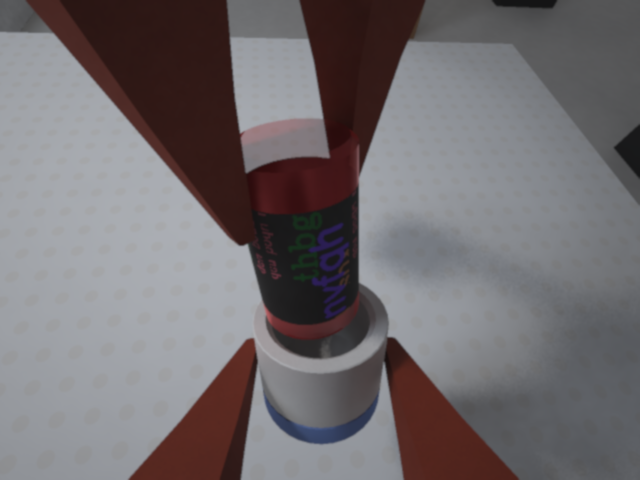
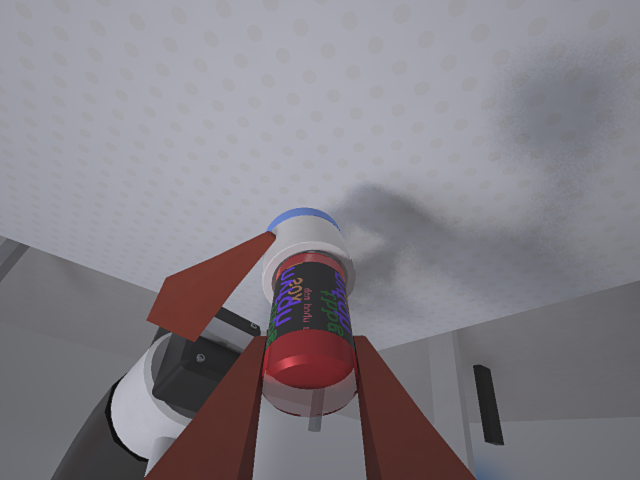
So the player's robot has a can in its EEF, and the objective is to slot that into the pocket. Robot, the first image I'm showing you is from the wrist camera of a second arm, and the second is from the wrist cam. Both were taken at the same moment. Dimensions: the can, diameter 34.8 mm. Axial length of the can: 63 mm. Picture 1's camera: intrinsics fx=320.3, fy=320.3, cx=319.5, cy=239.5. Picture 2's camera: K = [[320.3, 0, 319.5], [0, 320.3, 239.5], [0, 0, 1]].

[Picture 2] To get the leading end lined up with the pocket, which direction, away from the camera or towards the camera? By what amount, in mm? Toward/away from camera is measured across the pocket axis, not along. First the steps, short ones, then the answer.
Picture 2: leading end at (310, 278), pocket at (310, 282)
Picture 1: leading end at (312, 303), pocket at (320, 314)
Let g be the gap along the axis, d the offset away from picture 2's camera, and s the offset to the right in picture 2
s ≈ 0.4 mm
In picture 2 it looks -2.0 mm out along the axis: 0.61 g + 0.79 d = -2.0
In picture 1 it looks 3.8 mm out along the axis: 0.72 g - 0.44 d + 0.53 s = 3.8
Solving: g = 2.3 mm, d = -4.3 mm
=> Away, 4.3 mm

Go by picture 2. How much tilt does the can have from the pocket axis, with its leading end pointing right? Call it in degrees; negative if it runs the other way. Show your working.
Leading end at (310, 278)
50 mm back along its center line: (310, 360)
If it were straight, that would be at (325, 356)
The difference has a component of 15.4 px left
At about 2.62 px/mm, that's 15.4 / 2.62 = 5.9 mm
Its back end leans asin(5.9 / 50) = 7° that way, so its leading end points right
=> +7

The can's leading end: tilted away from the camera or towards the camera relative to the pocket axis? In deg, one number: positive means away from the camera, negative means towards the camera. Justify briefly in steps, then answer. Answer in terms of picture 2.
If it were straight, the can would be seen about 37° from end-on
It's seen about 38° from end-on
Its back end leans 38 - 37 = 1° away from the camera, so its leading end points towards the camera
=> -1
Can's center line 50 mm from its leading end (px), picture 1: (297, 182)
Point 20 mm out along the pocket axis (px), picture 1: (320, 270)
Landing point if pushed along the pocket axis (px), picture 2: (309, 275)
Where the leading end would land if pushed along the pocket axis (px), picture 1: (312, 308)
